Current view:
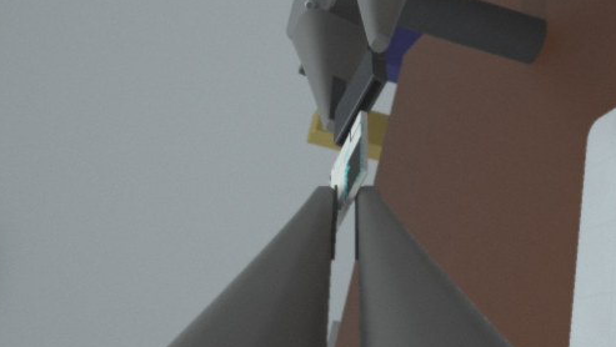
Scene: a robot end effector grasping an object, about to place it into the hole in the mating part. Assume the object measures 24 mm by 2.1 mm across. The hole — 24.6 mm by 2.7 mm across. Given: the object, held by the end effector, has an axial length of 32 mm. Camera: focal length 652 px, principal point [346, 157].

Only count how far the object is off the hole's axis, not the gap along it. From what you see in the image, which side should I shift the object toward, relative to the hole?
The right

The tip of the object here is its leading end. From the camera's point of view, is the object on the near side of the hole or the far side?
The far side.

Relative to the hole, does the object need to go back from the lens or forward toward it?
Forward toward the lens, 7 mm.

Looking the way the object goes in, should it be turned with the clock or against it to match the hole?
With it

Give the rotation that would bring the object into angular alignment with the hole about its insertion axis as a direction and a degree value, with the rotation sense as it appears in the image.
clockwise 4 deg

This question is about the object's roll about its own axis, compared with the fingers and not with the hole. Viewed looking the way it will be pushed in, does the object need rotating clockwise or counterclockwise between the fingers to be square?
counterclockwise

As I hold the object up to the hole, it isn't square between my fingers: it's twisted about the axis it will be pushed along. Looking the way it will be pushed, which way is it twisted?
Clockwise

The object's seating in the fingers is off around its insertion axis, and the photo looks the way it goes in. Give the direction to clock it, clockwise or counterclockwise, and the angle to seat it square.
counterclockwise, 23°
